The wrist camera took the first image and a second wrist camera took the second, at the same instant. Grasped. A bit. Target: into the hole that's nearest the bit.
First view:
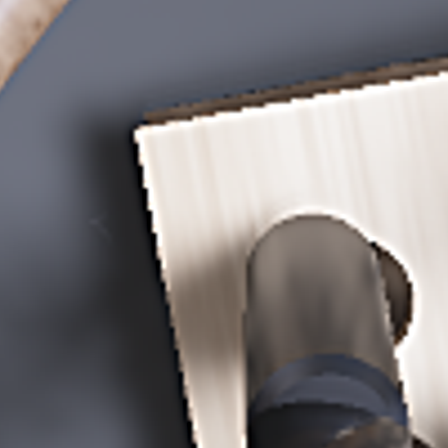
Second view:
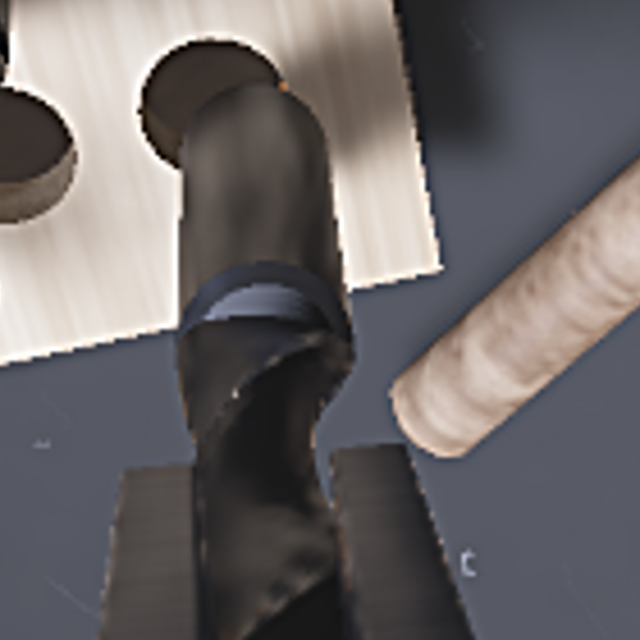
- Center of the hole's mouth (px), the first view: [347, 303]
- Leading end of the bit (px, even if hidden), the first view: [312, 274]
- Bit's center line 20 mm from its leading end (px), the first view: [319, 341]
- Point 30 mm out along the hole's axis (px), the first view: [352, 350]
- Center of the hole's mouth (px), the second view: [213, 109]
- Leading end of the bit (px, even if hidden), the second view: [254, 153]
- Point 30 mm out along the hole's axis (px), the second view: [229, 301]
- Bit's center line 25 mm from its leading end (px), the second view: [260, 260]
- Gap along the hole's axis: 2.1 mm
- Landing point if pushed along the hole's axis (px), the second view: [253, 141]
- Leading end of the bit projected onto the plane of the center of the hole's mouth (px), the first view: [312, 271]
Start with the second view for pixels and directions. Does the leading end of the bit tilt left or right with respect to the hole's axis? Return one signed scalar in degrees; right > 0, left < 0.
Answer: 1.0
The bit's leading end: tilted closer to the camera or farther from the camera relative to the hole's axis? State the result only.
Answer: Farther
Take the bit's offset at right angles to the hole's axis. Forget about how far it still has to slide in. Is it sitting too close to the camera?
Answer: No
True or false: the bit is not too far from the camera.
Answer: False
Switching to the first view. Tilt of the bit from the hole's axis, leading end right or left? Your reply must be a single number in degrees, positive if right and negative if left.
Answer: -1.5
